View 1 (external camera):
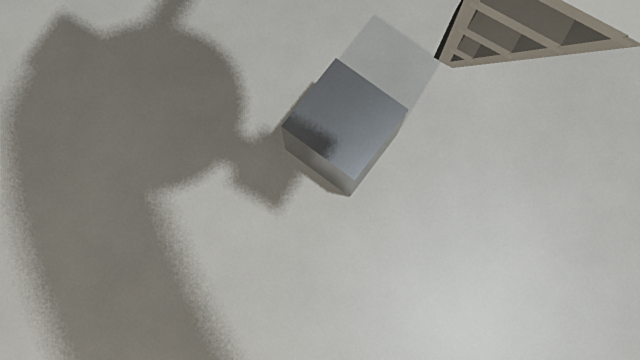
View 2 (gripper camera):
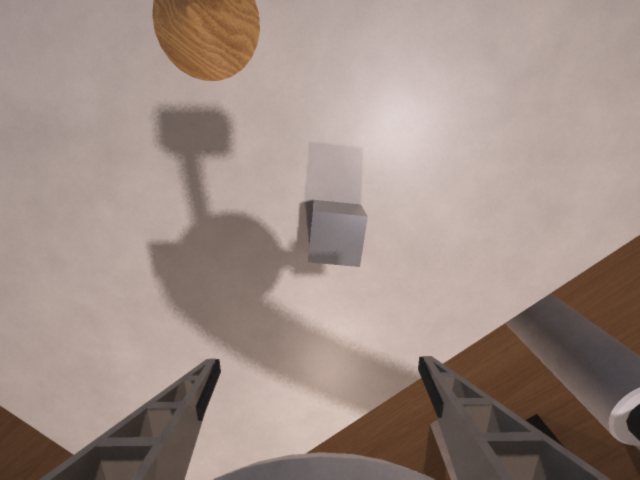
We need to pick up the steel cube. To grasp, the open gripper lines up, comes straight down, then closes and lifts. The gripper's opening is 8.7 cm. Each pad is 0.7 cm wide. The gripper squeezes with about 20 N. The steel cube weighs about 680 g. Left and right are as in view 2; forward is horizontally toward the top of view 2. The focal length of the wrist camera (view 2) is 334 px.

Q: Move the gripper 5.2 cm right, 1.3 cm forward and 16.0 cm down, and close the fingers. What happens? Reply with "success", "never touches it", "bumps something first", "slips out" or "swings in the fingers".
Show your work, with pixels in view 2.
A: Open fingertips: [327, 230] and [426, 229]
Their height above the table: 2.2 cm
Way in: a finger hits the steel cube at [326, 241].
Answer: bumps something first

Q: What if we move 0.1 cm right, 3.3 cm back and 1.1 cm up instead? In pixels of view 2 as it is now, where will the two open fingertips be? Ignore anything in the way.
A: [223, 445] and [421, 442]

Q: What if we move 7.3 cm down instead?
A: [251, 289] and [386, 287]
